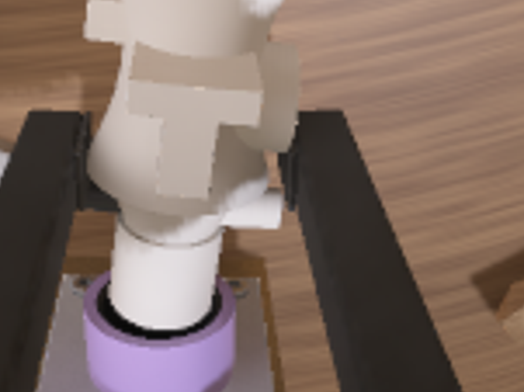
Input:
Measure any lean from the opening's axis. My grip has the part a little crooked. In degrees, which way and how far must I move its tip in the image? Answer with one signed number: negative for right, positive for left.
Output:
-6°
